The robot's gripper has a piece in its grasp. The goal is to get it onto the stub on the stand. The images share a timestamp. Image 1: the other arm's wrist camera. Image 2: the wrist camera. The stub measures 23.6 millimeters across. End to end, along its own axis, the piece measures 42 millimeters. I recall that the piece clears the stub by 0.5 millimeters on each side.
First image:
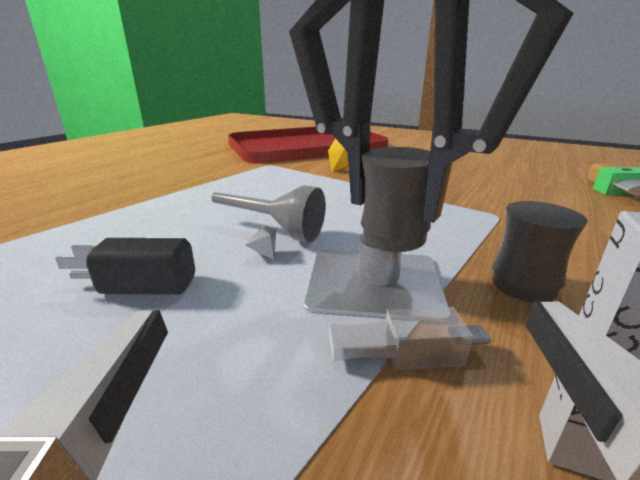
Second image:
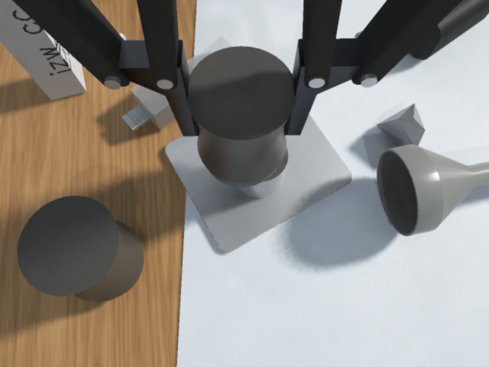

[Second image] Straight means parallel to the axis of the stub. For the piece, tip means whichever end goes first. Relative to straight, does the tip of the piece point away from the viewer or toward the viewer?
toward
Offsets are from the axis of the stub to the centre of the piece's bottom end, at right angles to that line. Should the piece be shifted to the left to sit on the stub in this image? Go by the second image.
No
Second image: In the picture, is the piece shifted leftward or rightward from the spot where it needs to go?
It's shifted leftward.
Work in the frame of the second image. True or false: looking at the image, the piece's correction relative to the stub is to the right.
True
